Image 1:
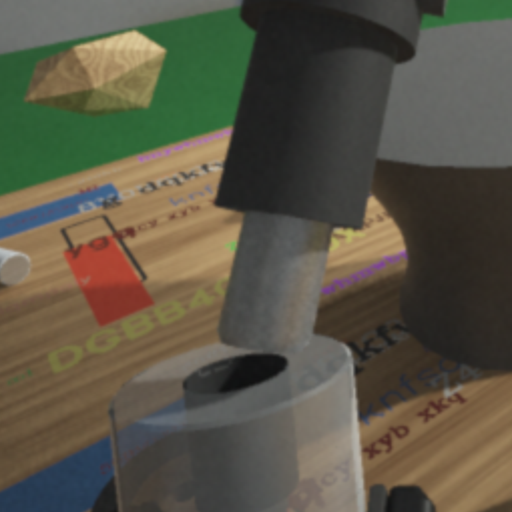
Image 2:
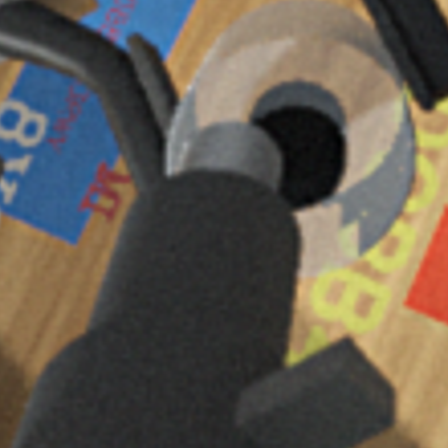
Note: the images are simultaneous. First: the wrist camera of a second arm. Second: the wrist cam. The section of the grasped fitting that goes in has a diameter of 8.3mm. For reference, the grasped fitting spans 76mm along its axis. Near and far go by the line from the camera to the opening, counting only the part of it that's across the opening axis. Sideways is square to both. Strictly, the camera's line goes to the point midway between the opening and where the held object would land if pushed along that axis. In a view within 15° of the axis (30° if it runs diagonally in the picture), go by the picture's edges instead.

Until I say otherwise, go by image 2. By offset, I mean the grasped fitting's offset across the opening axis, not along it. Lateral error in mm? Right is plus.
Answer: -5 mm
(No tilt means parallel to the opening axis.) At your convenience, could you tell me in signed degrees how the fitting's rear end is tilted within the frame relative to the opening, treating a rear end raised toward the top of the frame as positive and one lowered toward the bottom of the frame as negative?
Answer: -20°
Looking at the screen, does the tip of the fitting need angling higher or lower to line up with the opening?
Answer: Lower
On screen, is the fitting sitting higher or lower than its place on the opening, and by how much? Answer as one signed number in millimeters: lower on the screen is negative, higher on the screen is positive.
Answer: +1 mm
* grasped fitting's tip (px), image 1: (262, 345)
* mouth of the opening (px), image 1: (237, 372)
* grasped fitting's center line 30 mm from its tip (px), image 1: (329, 41)
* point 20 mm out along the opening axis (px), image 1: (216, 168)
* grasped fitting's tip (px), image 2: (232, 157)
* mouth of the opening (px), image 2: (293, 158)
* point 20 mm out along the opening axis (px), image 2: (286, 222)
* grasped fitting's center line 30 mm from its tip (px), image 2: (170, 417)
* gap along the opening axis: 4 mm
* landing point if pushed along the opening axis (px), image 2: (235, 147)
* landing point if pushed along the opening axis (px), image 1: (265, 383)
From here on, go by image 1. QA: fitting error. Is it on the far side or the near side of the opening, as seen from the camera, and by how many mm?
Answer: Near side, 4 mm
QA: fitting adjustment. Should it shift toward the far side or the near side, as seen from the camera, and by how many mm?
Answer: Far side, 4 mm
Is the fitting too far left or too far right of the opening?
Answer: right
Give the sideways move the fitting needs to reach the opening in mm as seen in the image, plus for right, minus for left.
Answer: -2 mm
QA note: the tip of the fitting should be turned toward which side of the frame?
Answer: Right
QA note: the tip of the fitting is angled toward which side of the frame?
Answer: Left
